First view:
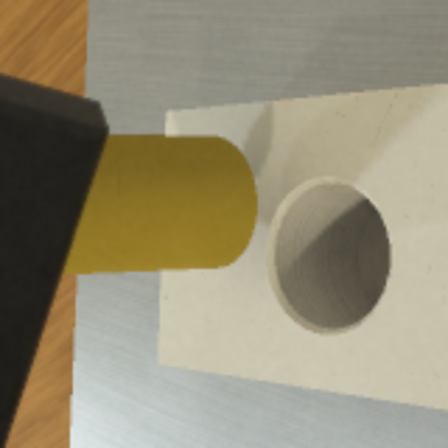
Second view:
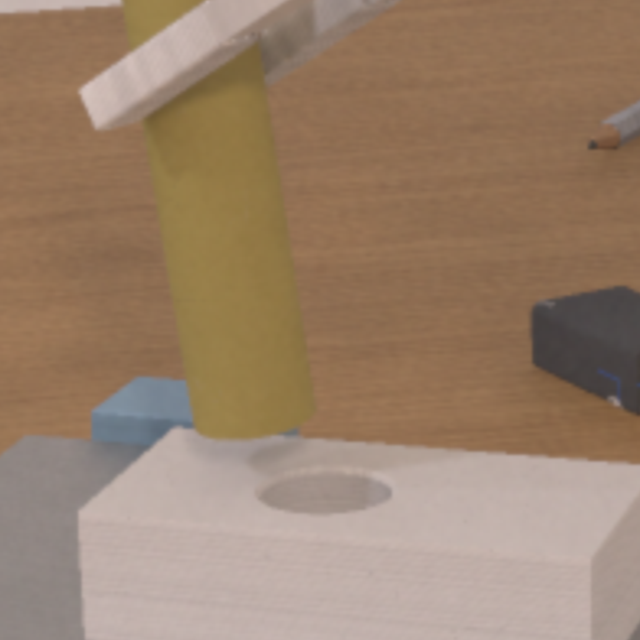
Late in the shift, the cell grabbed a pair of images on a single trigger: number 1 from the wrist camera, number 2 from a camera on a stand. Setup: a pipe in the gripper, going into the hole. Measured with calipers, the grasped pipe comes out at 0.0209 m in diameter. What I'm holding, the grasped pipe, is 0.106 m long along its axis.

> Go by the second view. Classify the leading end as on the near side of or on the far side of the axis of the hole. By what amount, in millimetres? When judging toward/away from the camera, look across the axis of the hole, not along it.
far side, 12.1 mm

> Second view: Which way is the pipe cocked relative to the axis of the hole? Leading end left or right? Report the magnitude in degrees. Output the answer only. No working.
right, 6.5°

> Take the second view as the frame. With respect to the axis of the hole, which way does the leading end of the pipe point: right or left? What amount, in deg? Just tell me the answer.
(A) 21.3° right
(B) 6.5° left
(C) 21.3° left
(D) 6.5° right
D

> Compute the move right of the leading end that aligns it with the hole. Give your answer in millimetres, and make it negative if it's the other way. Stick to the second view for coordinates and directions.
11.4

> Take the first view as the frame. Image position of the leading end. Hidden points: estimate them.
[212, 201]

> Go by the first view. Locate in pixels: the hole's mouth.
[325, 254]

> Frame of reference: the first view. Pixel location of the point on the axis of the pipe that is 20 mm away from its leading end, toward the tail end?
[108, 202]

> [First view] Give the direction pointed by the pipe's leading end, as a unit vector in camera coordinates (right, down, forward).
[0.88, 0.03, 0.47]

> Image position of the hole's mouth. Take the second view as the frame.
[325, 489]

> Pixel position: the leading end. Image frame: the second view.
[254, 416]

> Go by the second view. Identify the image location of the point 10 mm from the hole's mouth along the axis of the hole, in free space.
[323, 433]

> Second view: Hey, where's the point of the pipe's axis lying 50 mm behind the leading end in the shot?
[209, 136]

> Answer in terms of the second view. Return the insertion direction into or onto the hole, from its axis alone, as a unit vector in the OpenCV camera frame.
[0.04, 0.95, 0.31]

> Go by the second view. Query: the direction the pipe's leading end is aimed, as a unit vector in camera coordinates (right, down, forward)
[0.15, 0.93, 0.34]

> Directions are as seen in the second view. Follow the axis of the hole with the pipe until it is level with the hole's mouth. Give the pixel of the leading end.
[256, 468]

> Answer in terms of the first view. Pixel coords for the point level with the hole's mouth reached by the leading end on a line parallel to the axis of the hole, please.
[253, 205]
